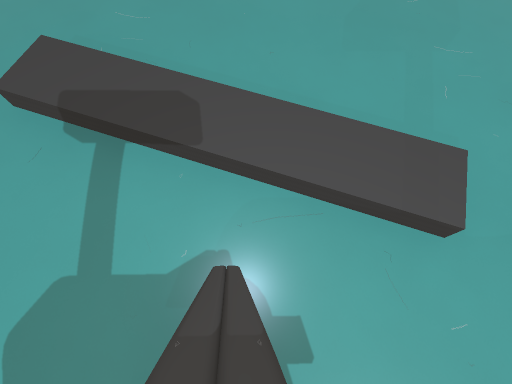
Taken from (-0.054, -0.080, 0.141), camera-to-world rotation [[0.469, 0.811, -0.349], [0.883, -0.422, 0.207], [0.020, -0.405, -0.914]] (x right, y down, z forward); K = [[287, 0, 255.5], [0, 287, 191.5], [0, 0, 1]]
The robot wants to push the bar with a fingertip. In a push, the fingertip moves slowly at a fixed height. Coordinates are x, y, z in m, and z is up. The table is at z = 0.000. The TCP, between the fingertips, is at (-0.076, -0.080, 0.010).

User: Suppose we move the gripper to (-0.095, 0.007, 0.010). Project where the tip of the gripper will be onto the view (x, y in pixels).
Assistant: (359, 159)

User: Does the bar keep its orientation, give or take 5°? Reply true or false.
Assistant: false

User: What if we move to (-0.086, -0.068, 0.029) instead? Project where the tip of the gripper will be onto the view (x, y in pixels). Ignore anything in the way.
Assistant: (240, 227)

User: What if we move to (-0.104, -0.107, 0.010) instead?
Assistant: (147, 243)
